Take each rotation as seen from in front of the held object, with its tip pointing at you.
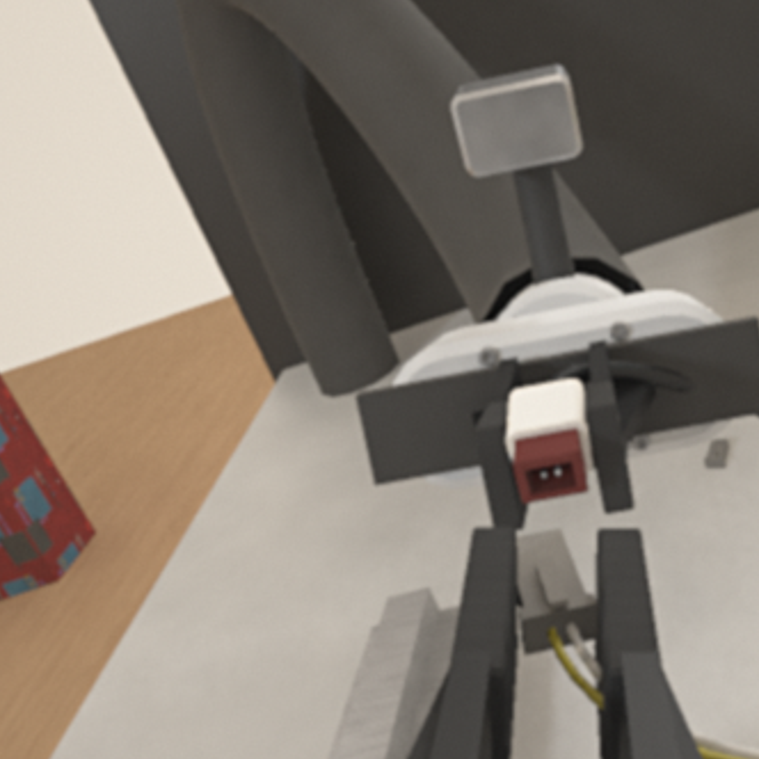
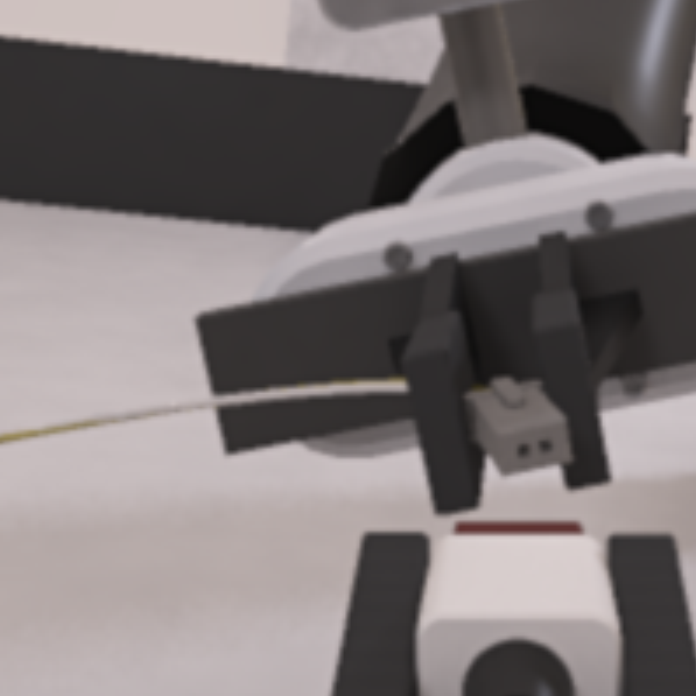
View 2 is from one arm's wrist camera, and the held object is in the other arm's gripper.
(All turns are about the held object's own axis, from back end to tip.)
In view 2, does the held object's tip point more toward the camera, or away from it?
toward
